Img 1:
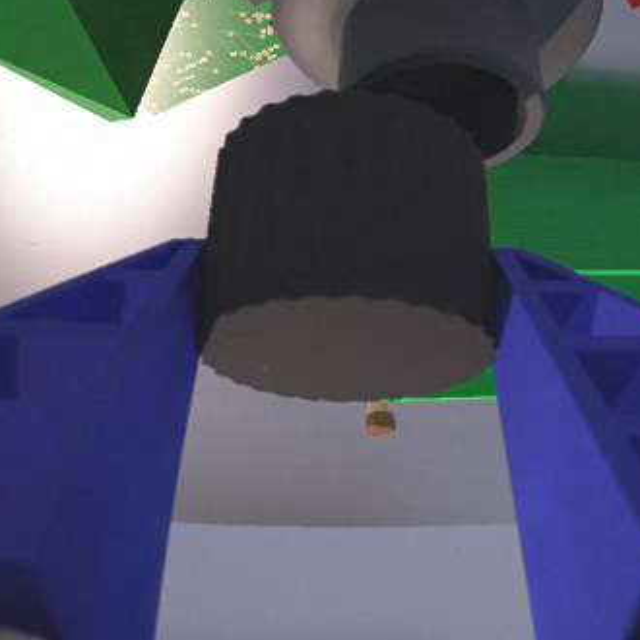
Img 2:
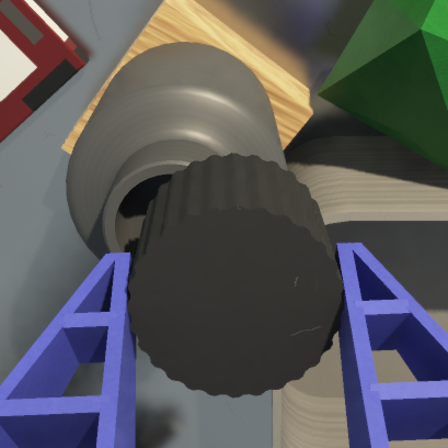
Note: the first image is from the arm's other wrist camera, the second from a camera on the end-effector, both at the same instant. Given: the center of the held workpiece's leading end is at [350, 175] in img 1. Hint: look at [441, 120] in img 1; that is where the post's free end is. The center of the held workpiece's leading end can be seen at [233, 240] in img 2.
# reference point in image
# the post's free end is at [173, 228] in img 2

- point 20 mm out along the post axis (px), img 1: [446, 251]
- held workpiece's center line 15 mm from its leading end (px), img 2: [234, 277]
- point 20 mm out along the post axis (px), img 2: [167, 275]
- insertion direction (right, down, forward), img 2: [-0.02, -0.37, 0.93]
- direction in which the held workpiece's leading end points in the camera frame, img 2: [-0.02, -0.37, 0.93]
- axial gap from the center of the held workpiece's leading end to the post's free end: 9 mm
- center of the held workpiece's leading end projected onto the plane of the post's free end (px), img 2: [232, 221]
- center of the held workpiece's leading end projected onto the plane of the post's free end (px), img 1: [352, 121]
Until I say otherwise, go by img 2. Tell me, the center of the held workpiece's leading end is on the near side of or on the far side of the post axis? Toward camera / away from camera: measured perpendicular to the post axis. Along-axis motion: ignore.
near side
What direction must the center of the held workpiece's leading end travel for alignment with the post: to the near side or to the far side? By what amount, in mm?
far side, 2 mm
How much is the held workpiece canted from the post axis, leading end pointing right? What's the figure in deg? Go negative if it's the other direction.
0
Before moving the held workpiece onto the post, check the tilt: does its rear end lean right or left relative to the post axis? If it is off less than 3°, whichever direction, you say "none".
none
